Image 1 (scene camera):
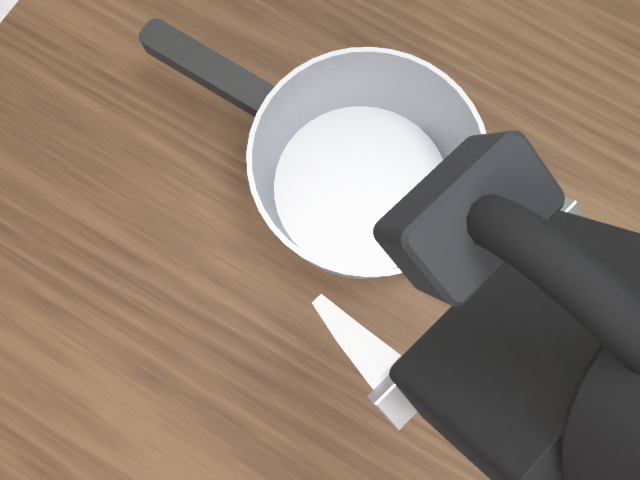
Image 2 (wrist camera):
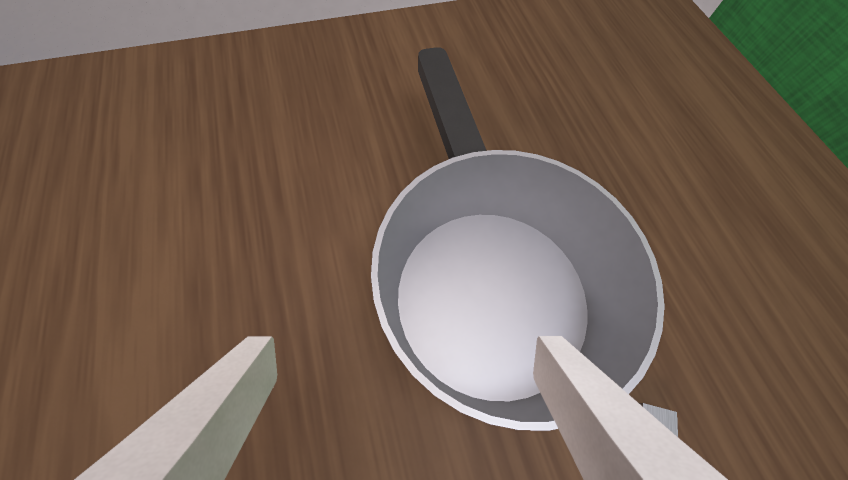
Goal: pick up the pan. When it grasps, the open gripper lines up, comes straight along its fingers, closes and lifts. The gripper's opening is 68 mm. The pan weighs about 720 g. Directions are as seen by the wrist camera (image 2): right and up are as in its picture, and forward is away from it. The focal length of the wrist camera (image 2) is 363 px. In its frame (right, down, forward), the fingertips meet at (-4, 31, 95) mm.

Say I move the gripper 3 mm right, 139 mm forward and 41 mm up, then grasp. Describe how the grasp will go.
It swings in the fingers, since they grip too far from its center of mass.

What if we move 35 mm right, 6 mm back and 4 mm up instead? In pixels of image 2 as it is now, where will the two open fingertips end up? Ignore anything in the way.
(411, 348) and (683, 347)

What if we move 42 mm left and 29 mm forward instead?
(187, 329) and (388, 329)

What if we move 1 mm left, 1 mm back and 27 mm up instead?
(270, 254) and (531, 256)
